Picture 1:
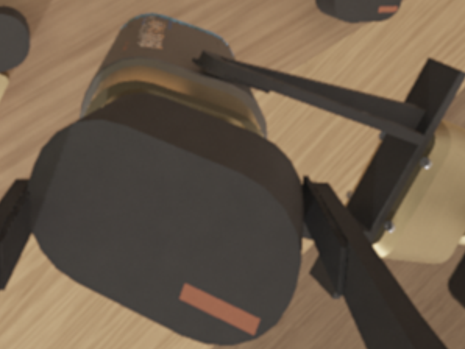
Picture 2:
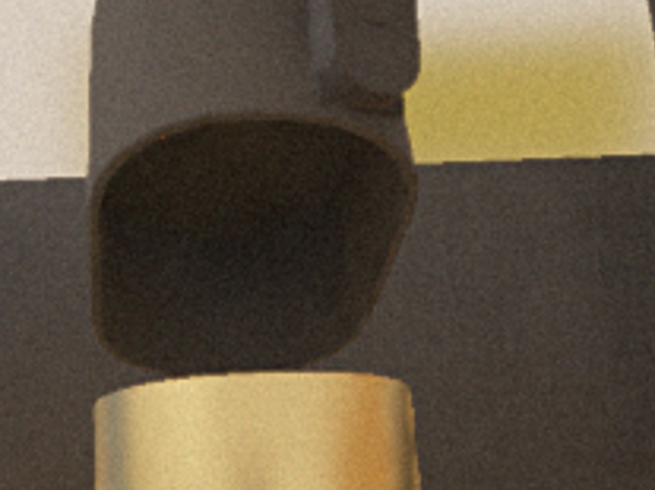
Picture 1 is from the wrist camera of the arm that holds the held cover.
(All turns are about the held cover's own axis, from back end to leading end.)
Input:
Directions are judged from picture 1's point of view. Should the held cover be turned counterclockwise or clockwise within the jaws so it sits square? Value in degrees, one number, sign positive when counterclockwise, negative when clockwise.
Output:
17
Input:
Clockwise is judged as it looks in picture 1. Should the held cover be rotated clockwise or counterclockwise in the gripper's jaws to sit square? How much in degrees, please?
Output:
17° counterclockwise
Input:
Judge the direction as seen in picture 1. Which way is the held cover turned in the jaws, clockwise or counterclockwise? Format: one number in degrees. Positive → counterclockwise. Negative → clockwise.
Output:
-17
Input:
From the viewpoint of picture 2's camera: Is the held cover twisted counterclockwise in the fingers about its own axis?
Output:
Yes
